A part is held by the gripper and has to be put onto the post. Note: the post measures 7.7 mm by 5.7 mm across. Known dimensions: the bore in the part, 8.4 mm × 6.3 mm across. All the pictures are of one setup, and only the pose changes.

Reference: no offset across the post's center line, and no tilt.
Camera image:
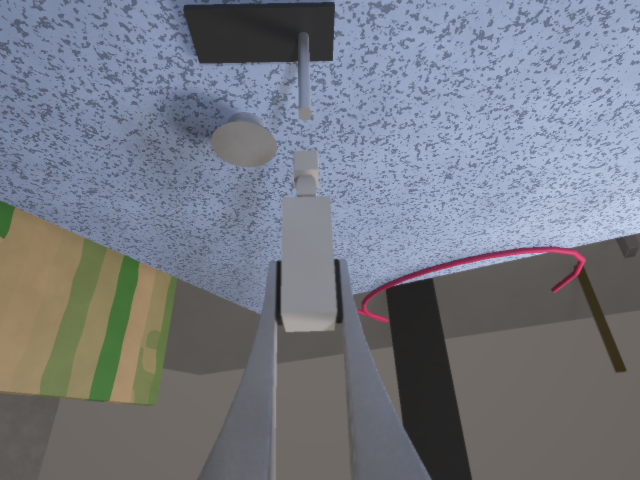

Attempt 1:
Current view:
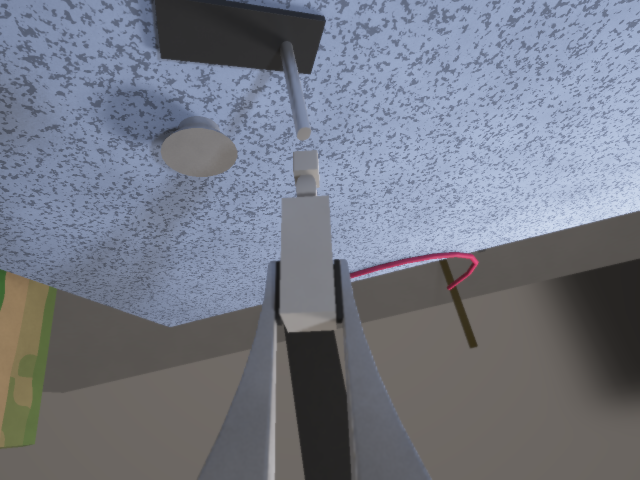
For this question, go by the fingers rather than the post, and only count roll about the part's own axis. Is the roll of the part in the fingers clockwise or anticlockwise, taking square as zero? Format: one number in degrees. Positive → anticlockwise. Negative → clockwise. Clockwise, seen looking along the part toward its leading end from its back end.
+3
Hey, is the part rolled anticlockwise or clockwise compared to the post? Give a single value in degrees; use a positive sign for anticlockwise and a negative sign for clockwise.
+18
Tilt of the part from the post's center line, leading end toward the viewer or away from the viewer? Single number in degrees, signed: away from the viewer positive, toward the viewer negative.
+3
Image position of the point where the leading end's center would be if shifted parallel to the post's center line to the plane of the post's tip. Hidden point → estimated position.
[302, 140]
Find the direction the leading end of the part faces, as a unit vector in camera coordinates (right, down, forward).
[-0.03, -0.87, 0.49]

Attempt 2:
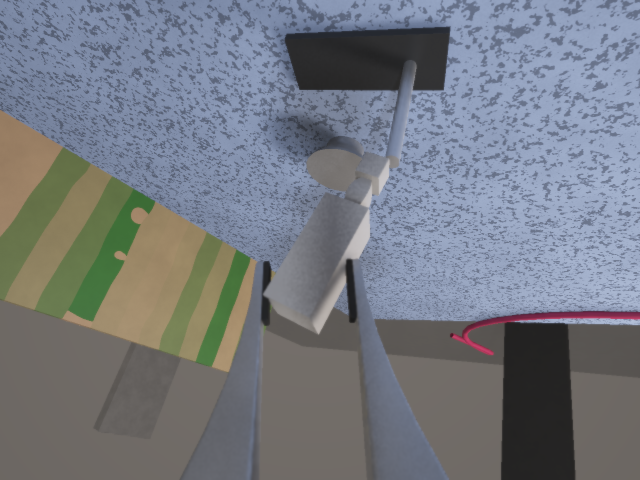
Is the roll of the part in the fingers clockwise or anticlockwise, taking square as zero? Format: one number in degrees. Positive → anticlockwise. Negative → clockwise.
+9
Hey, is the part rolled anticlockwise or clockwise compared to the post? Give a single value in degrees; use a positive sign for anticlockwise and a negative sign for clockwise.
-4
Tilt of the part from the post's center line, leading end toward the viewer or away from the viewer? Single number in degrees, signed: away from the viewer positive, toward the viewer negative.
-1
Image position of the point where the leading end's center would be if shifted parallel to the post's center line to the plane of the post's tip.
[378, 161]
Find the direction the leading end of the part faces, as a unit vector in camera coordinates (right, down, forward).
[0.47, -0.80, 0.36]

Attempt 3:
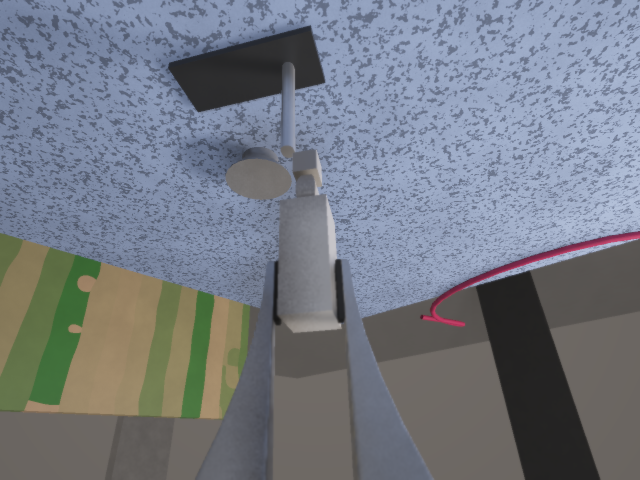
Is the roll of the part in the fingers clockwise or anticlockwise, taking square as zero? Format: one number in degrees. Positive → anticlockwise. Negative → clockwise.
+11
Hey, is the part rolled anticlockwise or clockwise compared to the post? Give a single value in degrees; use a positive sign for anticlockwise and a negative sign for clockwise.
-3
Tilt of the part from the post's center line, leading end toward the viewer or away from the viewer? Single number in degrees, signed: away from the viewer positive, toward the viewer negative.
0
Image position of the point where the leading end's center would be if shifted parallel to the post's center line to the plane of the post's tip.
[307, 147]
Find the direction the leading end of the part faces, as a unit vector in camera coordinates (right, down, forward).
[-0.03, -0.87, 0.49]

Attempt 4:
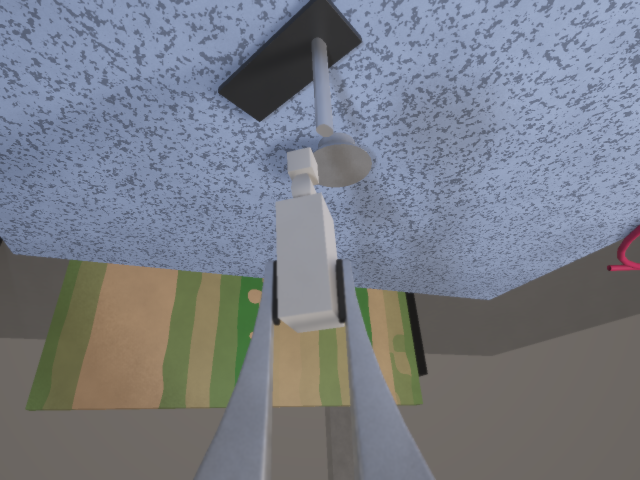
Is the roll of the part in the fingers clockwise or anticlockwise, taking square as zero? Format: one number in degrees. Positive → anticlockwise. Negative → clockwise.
+14
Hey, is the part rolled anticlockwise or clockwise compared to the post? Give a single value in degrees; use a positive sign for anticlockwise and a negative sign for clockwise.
-27
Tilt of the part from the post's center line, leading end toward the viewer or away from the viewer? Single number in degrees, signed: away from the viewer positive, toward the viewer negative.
-1
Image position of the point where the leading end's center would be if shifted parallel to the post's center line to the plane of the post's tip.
[302, 145]
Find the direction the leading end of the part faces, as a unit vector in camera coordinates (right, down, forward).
[-0.07, -0.88, 0.47]

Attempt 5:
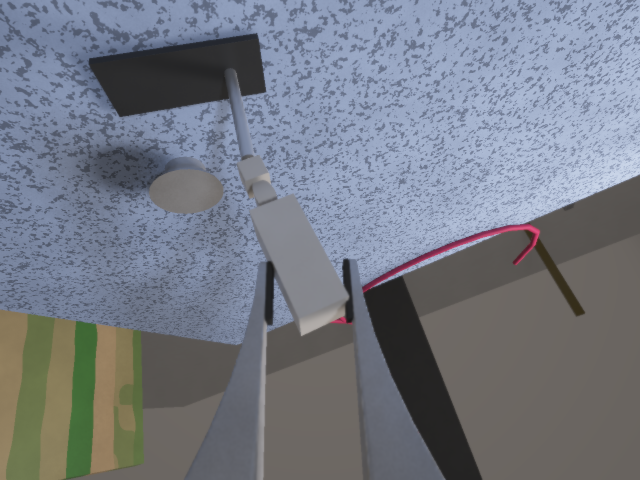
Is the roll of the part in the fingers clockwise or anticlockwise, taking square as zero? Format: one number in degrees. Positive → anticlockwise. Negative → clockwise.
0
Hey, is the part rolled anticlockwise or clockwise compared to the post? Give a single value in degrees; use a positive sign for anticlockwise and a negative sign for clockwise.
0
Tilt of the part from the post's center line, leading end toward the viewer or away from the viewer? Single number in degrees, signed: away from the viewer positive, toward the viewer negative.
-1
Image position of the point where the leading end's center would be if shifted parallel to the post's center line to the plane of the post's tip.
[248, 161]
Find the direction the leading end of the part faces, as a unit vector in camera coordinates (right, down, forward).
[-0.43, -0.80, 0.43]

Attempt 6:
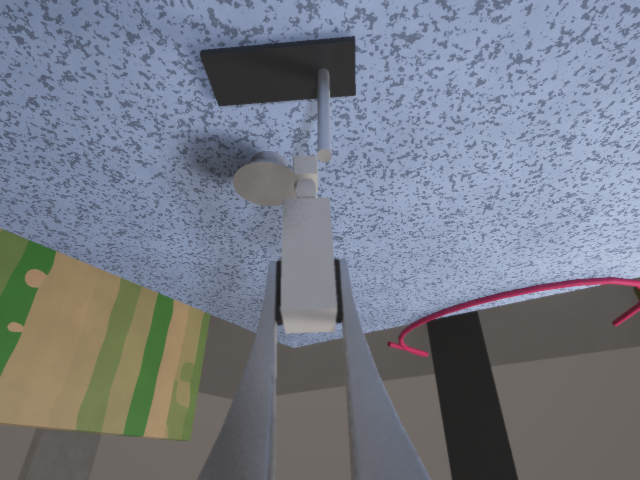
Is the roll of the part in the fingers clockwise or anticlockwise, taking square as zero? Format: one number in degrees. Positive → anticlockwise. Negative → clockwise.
0
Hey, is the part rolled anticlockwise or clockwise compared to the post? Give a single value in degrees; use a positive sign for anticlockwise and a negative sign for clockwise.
-5
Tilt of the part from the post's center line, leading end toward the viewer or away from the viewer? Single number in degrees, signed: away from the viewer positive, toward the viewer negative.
0
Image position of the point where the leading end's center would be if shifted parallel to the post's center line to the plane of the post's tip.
[305, 161]
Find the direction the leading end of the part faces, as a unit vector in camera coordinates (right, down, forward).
[-0.04, -0.84, 0.54]

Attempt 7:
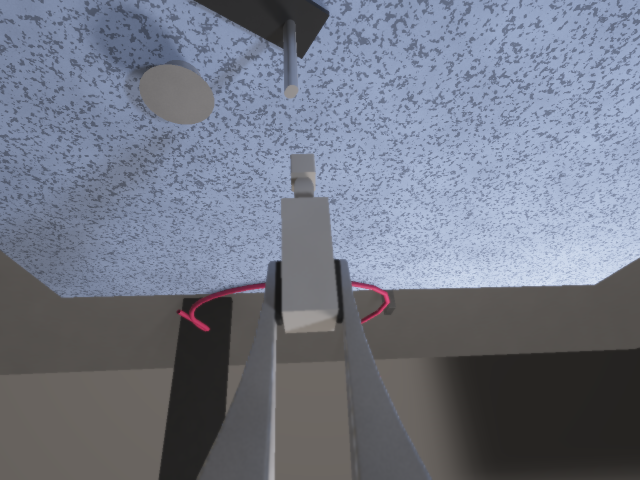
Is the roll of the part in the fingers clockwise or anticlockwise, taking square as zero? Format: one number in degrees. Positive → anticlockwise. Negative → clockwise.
-1
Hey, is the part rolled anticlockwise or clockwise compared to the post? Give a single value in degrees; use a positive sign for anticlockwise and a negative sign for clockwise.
+31
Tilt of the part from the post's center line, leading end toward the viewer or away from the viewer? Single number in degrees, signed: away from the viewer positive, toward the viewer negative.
0
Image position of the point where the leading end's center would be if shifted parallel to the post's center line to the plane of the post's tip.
[299, 97]
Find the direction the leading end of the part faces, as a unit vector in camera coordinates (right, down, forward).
[-0.06, -0.85, 0.52]
